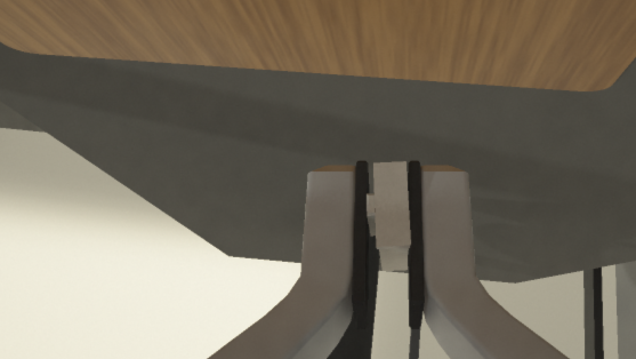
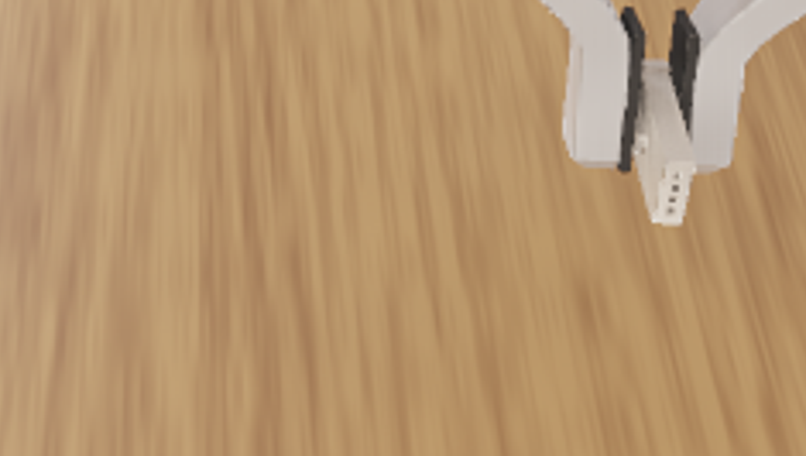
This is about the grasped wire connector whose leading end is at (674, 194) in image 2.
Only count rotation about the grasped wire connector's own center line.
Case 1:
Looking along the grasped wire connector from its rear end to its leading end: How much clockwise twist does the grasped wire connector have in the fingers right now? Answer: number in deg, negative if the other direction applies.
-3
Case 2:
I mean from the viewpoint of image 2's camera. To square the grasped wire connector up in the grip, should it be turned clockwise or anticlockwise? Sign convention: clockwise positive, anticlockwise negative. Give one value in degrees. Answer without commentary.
-3
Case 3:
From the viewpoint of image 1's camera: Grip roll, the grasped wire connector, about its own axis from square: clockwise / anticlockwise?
Anticlockwise
